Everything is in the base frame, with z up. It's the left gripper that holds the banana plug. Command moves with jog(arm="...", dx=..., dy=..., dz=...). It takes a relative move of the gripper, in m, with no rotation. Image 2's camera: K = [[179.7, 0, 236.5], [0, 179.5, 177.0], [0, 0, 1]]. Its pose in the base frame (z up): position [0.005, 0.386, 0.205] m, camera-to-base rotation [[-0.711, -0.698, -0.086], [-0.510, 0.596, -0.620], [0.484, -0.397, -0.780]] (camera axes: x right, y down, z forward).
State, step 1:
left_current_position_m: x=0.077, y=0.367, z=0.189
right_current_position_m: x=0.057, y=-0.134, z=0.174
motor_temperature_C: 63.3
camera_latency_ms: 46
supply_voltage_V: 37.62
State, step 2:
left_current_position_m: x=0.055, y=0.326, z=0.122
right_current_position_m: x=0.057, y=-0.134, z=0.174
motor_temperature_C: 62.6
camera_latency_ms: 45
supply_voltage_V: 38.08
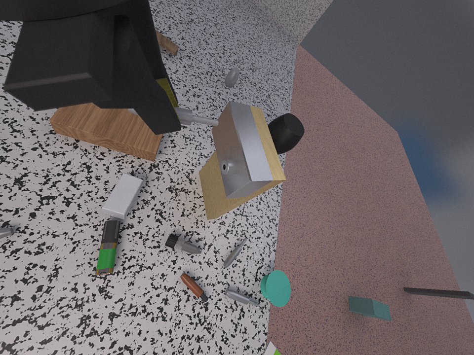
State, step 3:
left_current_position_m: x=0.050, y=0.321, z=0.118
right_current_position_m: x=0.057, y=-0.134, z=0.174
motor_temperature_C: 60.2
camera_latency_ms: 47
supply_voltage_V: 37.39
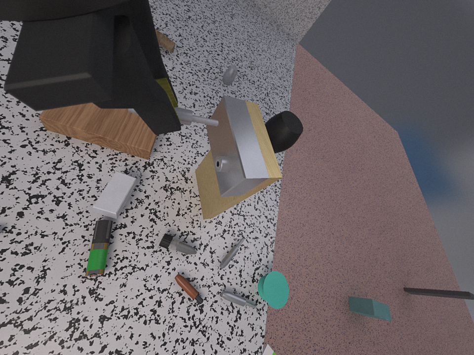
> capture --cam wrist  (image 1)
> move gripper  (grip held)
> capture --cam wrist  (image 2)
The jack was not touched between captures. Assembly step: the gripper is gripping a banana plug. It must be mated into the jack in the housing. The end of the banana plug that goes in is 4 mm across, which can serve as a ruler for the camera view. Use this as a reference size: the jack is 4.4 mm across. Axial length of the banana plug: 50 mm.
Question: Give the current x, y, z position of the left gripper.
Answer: x=0.050, y=0.321, z=0.118

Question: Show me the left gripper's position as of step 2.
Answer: x=0.055, y=0.326, z=0.122
